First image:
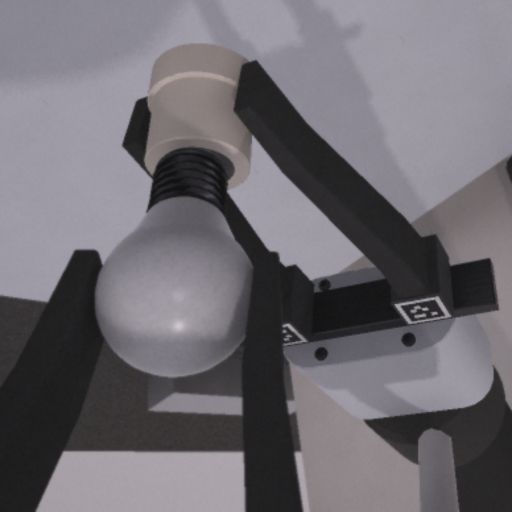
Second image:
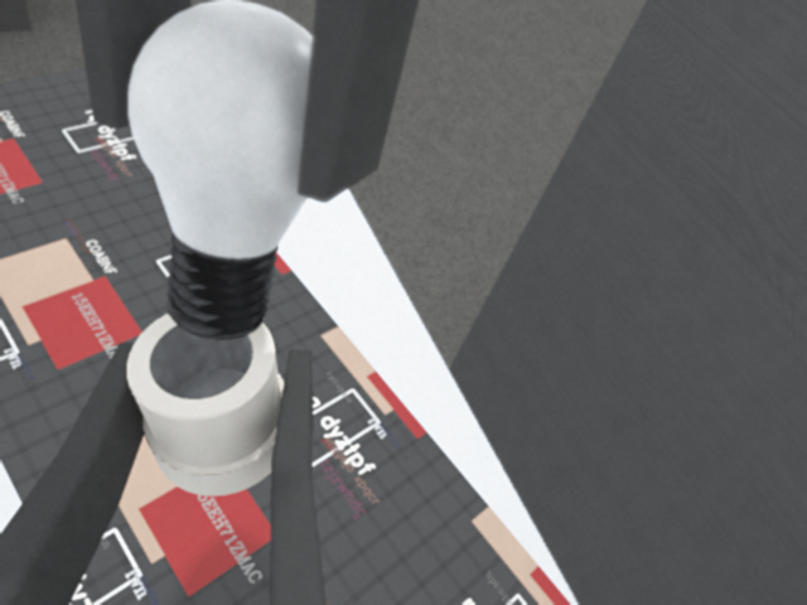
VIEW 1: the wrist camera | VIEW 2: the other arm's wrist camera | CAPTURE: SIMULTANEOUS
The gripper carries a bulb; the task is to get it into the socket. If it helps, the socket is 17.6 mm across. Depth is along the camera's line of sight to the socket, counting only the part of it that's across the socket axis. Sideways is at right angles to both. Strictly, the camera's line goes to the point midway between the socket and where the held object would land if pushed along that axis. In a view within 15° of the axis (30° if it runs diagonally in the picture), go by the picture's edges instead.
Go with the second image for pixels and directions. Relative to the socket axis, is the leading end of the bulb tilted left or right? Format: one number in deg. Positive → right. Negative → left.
-15

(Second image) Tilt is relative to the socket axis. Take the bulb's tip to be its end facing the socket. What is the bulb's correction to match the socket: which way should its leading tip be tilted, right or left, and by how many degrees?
Right, 15 degrees

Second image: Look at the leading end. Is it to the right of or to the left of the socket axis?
right

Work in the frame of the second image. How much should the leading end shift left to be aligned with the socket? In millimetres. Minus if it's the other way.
+4.4

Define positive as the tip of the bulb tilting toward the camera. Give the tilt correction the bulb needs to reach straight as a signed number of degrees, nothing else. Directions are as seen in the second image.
-9

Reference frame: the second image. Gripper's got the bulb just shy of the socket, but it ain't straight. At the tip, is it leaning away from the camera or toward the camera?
Toward

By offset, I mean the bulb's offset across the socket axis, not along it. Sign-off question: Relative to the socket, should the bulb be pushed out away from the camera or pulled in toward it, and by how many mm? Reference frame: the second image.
In toward the camera, 4.2 mm
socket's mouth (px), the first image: (198, 167)
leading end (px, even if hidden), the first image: (191, 175)
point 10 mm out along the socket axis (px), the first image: (194, 203)
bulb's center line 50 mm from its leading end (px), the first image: (171, 360)
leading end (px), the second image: (217, 311)
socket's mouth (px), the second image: (202, 356)
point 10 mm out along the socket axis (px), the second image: (191, 321)
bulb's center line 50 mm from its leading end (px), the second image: (254, 10)
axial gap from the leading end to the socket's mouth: 6.0 mm
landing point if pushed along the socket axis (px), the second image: (222, 331)
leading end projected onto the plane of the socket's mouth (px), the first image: (193, 153)

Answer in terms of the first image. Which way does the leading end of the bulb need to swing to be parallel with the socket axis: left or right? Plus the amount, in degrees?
0°
